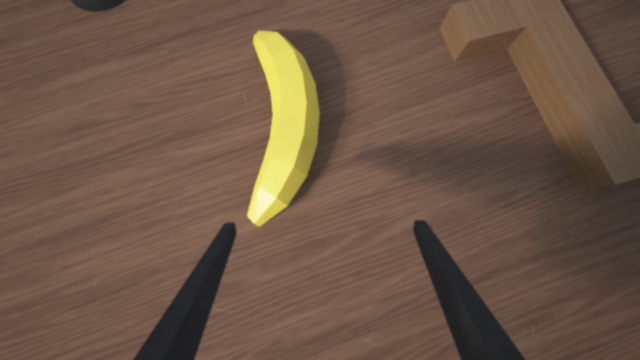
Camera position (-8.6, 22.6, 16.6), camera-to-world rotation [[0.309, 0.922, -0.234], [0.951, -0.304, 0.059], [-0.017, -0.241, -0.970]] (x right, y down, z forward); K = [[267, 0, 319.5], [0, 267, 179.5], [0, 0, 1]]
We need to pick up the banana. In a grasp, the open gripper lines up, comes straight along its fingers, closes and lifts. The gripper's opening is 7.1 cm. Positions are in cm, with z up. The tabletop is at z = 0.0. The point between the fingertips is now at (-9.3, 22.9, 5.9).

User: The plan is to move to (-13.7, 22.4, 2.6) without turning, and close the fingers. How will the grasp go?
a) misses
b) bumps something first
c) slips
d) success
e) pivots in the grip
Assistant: a

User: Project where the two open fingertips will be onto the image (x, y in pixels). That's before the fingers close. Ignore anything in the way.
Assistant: (226, 158) and (355, 155)

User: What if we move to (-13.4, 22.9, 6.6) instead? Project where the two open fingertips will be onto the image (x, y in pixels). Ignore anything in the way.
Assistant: (206, 129) and (380, 126)

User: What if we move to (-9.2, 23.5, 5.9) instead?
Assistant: (253, 225) and (431, 223)

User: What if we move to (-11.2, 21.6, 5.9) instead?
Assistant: (194, 193) and (366, 191)

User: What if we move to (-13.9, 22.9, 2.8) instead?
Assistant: (233, 150) and (363, 147)

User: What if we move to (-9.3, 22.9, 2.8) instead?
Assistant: (255, 231) and (394, 229)

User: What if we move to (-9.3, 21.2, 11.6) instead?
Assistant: (49, 234) and (427, 229)

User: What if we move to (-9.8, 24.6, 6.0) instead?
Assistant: (274, 201) and (451, 198)
